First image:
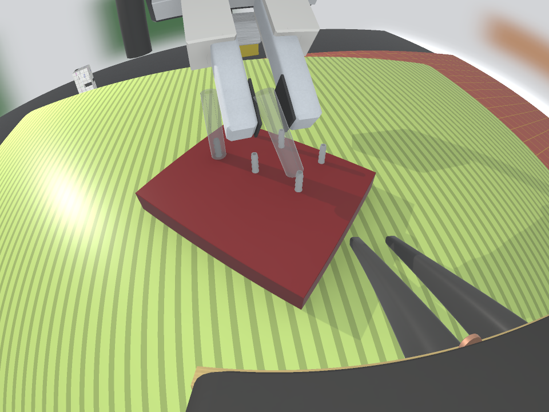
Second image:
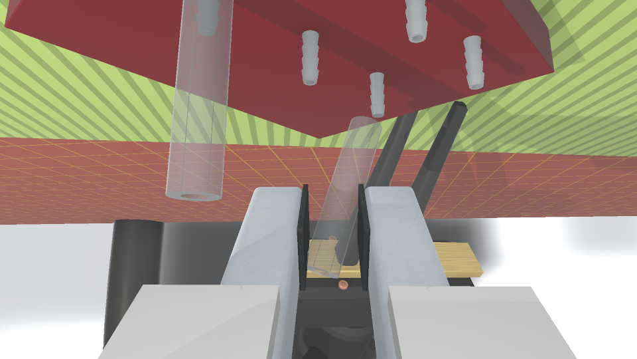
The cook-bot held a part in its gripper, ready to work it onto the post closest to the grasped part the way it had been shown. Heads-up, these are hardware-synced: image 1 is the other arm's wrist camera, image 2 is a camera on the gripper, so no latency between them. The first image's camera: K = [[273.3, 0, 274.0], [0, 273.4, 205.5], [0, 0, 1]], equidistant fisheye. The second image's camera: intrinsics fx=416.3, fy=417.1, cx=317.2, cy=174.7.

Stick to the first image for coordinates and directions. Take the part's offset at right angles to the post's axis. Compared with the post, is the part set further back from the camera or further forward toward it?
Further forward

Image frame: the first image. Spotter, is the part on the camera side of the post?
Yes

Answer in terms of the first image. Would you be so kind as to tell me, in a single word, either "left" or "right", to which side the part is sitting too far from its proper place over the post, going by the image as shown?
left

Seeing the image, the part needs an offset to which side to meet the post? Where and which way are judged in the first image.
The right

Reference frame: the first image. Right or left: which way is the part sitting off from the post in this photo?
left

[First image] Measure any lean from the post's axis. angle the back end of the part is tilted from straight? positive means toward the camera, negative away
-2°

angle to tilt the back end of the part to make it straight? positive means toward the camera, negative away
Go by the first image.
+2°

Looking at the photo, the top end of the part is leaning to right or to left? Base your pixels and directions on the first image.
left
